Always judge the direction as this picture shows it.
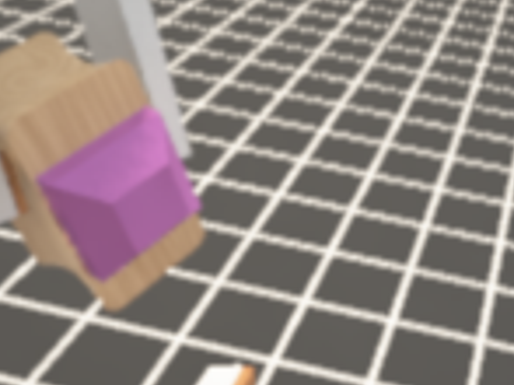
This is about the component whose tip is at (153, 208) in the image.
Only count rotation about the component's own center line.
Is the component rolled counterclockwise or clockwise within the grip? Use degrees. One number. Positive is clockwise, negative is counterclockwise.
-17.2
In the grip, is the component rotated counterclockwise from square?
Yes
